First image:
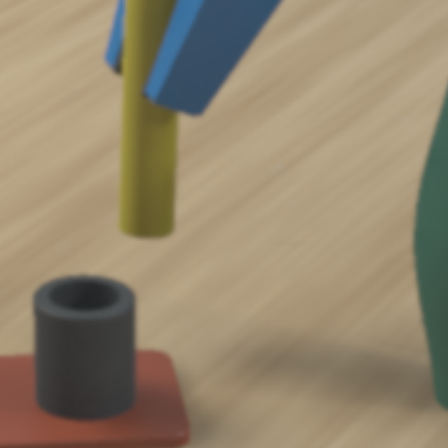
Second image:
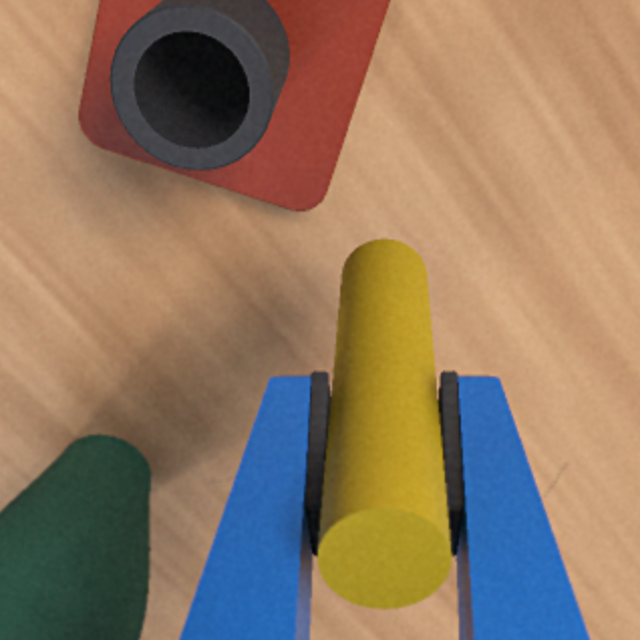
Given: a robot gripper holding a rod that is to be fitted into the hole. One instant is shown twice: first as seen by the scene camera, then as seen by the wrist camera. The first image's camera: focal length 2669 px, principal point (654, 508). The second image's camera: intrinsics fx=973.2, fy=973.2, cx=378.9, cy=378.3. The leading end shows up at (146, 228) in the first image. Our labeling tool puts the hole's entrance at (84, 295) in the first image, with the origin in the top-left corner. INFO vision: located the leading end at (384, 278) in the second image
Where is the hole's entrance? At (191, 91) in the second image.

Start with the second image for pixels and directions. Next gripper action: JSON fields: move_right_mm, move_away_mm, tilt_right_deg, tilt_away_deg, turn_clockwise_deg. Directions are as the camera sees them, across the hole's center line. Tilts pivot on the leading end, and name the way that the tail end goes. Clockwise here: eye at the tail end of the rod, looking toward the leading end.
{"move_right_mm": -34.3, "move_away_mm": -19.9, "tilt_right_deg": -1, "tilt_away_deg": -2, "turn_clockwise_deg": 0}
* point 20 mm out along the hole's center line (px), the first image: (83, 215)
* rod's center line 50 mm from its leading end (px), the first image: (153, 31)
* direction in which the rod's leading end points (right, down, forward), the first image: [-0.12, 0.87, 0.48]
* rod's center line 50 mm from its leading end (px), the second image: (384, 473)
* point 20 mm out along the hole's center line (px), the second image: (164, 130)
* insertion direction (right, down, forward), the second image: [0.01, -0.50, 0.87]
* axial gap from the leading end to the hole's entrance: 0.4 mm
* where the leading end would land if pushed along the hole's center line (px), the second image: (384, 277)
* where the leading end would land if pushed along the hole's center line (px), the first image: (146, 229)
